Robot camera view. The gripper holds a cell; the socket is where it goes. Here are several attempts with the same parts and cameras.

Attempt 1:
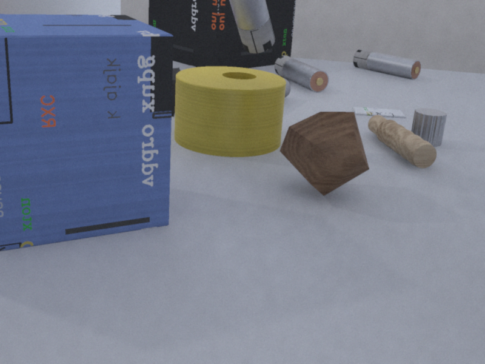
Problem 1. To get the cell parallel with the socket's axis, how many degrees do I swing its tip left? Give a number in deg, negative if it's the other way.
+16

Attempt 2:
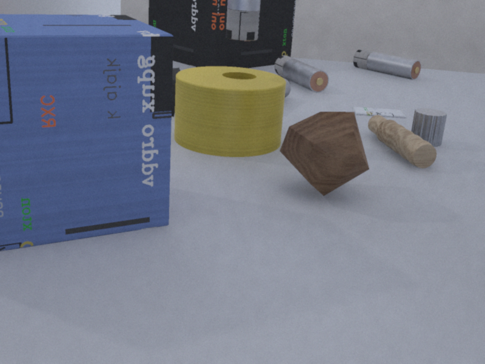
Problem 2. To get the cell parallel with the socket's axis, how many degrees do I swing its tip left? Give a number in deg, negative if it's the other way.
0

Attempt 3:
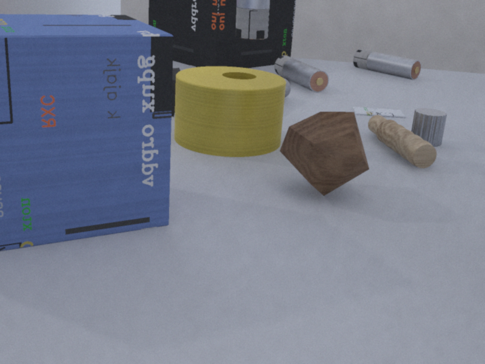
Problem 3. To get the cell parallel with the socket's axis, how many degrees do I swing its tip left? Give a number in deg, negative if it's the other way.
+1

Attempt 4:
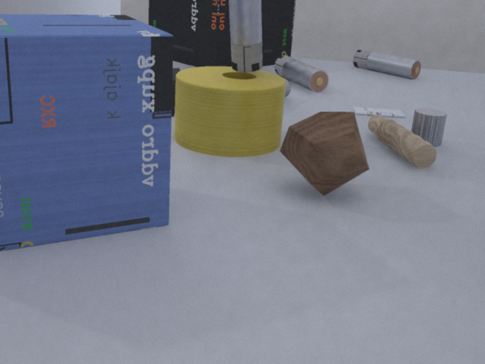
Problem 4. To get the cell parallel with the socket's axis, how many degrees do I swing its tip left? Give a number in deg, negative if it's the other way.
+6

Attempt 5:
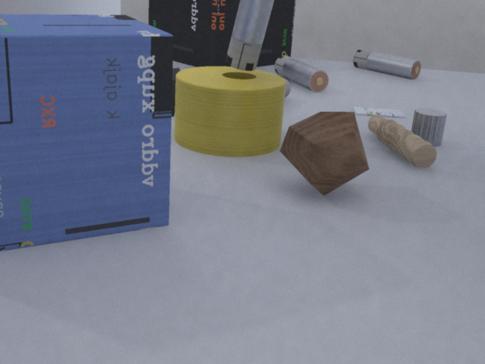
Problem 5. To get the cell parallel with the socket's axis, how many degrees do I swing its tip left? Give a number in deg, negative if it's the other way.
-10

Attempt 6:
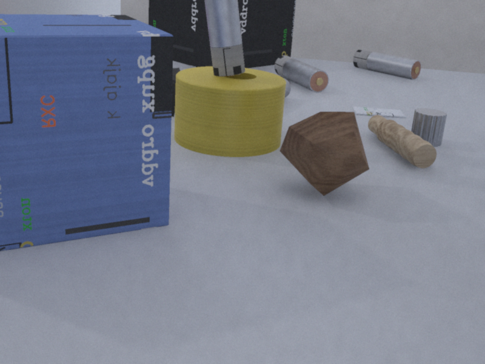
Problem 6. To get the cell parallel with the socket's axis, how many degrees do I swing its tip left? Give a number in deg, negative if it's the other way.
+10
